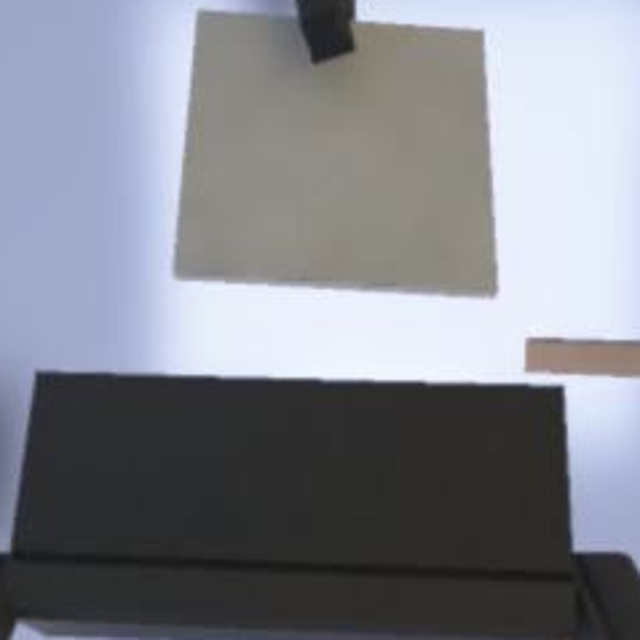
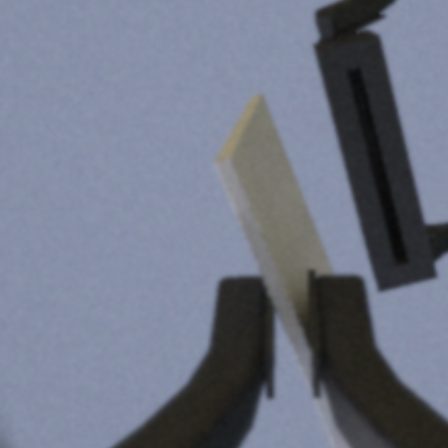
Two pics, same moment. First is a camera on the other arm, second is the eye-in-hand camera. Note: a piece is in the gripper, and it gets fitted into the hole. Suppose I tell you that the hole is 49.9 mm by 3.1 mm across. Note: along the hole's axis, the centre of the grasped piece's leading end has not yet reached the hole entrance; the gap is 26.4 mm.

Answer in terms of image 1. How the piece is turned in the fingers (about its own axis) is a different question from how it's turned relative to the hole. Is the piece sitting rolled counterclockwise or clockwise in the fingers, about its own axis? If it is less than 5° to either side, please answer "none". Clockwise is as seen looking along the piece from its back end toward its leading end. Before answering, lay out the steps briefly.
Across its leading end, its midline runs from (172, 276) to (497, 296)
Square in the fingers, that would run from (184, 305) to (501, 265)
So it's rolled about 20° counterclockwise
So: counterclockwise
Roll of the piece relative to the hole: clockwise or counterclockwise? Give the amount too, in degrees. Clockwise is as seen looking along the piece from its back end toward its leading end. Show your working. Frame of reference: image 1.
Across its leading end, its midline runs from (172, 276) to (497, 296)
Matched to the hole, that would run from (174, 285) to (500, 287)
So it's rolled about 6° counterclockwise
So: 6° counterclockwise
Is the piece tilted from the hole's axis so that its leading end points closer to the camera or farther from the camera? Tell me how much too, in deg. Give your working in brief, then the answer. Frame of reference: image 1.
Leading end at (335, 286)
30 mm back along its center line: (338, 127)
If it were straight, that would be at (341, 120)
The difference has a component of 6.9 px farther from the camera
At about 3.9 px/mm, that's 6.9 / 3.9 = 1.8 mm
Its back end leans asin(1.8 / 30) = 3° that way, so its leading end points closer to the camera
So: 3° closer
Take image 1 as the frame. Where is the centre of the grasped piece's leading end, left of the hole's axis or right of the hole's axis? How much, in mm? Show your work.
Leading end at (335, 286), hole at (298, 401)
Gap along the axis ≈ 26.4 mm
Pushed straight in, it lands at (329, 451)
Its miss has a component of 33.2 px right
Scale that way ≈ 7.52 px/mm
Offset = 33.2 / 7.52 = 4.4 mm
So: 4.4 mm right
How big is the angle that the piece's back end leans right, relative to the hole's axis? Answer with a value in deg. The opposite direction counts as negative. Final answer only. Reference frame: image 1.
-1
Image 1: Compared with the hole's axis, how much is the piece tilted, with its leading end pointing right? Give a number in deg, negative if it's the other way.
1
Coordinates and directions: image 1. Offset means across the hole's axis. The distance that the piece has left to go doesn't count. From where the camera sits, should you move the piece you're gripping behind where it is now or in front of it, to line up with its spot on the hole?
In front
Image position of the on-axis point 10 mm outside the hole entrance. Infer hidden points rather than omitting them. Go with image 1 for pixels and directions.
(302, 328)
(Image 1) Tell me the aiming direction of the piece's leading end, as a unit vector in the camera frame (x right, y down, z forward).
[-0.03, 0.92, -0.39]
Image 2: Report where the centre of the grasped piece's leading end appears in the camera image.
(300, 204)
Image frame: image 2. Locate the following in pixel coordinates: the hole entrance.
(379, 169)
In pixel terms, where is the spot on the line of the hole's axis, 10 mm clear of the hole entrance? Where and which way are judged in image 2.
(384, 179)
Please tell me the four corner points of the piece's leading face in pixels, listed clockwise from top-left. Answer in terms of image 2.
(251, 97), (262, 92), (346, 305), (336, 308)
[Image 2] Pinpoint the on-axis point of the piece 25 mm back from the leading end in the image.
(295, 248)
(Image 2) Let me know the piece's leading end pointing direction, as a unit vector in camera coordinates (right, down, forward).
[0.04, -0.25, 0.97]
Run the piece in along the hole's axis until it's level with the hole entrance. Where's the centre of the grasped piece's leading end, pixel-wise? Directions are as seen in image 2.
(298, 174)
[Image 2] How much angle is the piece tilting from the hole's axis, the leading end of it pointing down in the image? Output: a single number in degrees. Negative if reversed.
-2
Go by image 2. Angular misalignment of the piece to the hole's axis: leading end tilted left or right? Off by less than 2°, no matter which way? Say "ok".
right
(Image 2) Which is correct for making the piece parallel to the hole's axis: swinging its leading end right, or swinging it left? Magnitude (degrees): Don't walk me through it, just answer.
3° left
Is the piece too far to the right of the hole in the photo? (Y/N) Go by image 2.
N
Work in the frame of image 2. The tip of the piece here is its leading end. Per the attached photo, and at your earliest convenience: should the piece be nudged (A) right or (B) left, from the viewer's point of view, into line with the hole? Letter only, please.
A
